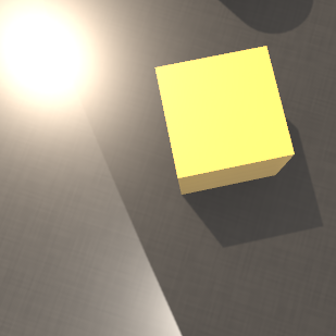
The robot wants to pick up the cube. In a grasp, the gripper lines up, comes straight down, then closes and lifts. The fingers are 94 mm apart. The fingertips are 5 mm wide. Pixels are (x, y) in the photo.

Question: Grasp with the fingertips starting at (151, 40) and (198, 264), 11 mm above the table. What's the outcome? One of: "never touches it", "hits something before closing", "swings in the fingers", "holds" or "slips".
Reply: holds
